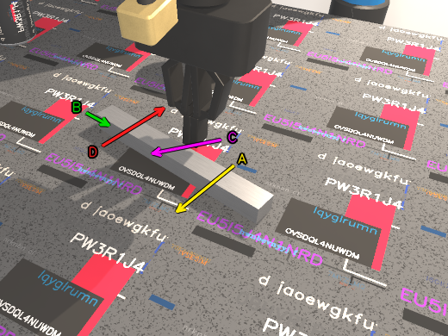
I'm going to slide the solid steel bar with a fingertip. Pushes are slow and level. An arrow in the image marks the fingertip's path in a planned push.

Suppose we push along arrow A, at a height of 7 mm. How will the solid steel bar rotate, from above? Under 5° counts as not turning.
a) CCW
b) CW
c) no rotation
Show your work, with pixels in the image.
The push goes from (233, 166) to (177, 211).
In the image, it goes mostly left.
The center of mass is at (175, 157).
The push's line passes below the center of mass.
Pushing left, below the center of mass, turns it clockwise.
Answer: b
